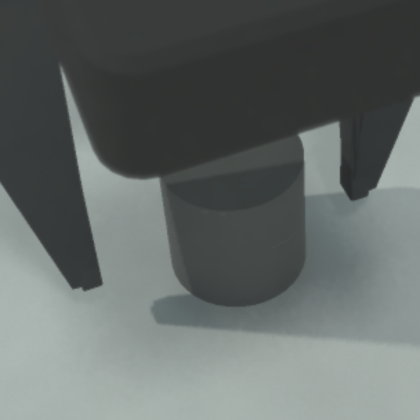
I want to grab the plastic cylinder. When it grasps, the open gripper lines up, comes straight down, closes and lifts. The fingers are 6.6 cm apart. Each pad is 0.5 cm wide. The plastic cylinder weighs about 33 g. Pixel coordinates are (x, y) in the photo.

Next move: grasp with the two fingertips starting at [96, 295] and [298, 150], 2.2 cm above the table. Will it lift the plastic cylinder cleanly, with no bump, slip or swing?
Yes
